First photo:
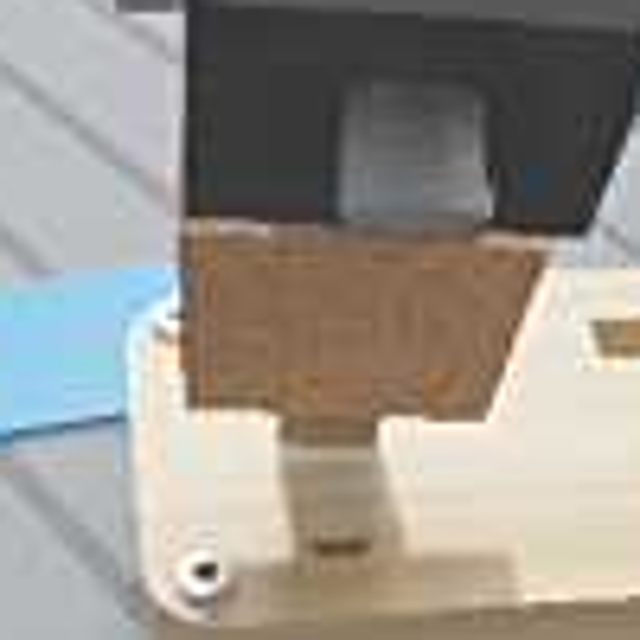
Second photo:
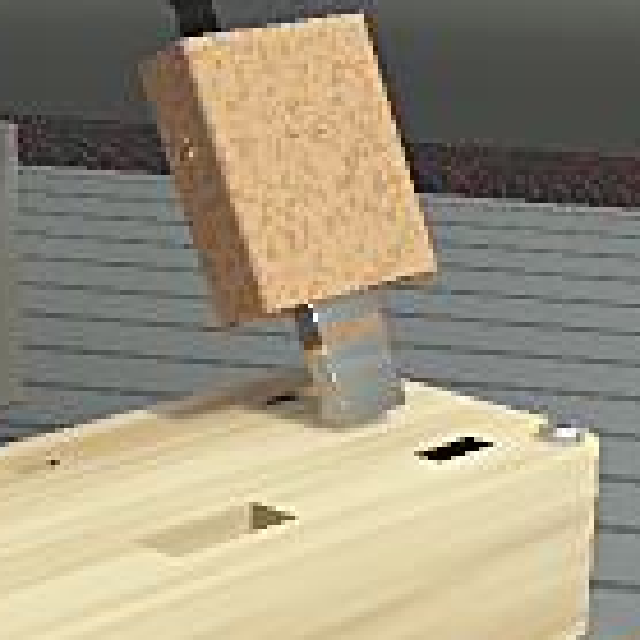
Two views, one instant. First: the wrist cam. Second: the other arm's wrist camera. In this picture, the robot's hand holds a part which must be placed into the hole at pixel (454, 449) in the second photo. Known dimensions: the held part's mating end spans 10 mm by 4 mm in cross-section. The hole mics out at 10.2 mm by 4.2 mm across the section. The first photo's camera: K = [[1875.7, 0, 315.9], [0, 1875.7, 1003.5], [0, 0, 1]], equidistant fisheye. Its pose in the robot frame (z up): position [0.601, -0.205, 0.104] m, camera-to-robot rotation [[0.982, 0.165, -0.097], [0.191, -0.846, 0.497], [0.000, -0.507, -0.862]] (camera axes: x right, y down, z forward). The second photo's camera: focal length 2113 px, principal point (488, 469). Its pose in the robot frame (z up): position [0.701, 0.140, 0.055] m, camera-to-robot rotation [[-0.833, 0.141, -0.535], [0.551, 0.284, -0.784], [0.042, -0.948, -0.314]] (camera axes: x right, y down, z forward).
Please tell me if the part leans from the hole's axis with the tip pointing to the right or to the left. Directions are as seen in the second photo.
right
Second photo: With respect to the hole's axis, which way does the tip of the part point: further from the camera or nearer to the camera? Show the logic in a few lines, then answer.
If it were straight, the part would be seen about 73° from end-on
It's seen about 89° from end-on
Its upper end leans 89 - 73 = 16° further from the camera, so its tip points nearer to the camera
So: nearer
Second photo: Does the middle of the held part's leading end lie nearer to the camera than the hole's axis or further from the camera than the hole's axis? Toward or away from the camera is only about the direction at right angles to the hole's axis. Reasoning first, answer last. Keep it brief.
The second photo: tip at (368, 416), hole at (454, 449)
The first photo: tip at (325, 429), hole at (305, 353)
Let g be the gap along the axis, d the offset away from the second photo's camera, and s the offset to the right in the second photo
s ≈ -10.5 mm
In the second photo it looks 3.6 mm out along the axis: 0.95 g + 0.31 d + 0.01 s = 3.6
In the first photo it looks -7.5 mm out along the axis: 0.77 g - 0.46 d + 0.44 s = -7.5
Solving: g = 1.2 mm, d = 8.3 mm
So: further
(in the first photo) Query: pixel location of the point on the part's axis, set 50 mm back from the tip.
(370, 159)
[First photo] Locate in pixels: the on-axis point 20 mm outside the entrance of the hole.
(305, 195)
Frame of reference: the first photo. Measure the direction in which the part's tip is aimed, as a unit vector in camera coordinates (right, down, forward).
[-0.06, 0.11, 0.99]
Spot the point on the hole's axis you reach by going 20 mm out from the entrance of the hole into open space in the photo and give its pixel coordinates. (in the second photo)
(461, 283)
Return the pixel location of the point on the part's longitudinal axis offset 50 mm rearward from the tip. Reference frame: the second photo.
(245, 17)
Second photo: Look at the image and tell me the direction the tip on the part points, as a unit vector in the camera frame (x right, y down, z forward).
[0.29, 0.96, 0.05]
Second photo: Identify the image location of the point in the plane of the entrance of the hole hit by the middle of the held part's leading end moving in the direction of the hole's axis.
(367, 425)
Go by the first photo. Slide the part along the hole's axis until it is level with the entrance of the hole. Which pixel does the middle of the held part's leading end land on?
(325, 438)
